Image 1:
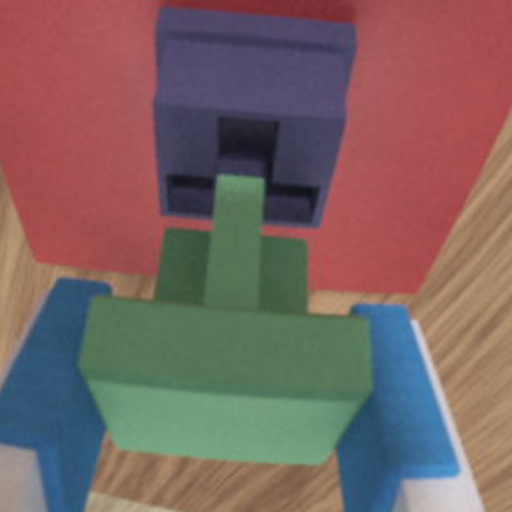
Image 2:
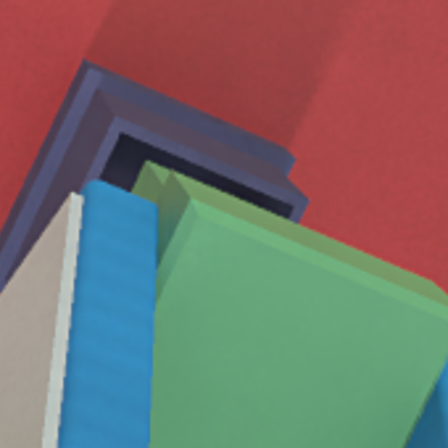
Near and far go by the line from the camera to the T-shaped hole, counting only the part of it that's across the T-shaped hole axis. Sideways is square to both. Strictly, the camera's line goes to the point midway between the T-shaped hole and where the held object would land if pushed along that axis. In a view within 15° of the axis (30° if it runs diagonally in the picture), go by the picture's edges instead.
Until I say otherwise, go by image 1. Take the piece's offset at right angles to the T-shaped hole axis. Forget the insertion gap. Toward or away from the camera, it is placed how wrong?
Too far away from the camera
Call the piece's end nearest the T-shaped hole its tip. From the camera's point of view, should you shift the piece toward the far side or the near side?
The near side
